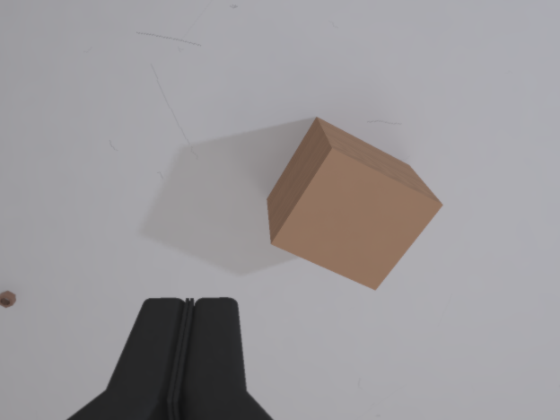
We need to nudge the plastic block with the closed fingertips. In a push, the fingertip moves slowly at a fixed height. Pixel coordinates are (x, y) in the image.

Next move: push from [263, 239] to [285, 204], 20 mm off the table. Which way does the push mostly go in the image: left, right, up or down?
up

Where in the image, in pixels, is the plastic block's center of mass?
[345, 201]

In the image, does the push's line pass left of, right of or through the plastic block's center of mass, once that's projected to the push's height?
Left of it

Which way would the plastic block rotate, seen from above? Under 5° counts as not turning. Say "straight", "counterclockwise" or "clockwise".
clockwise
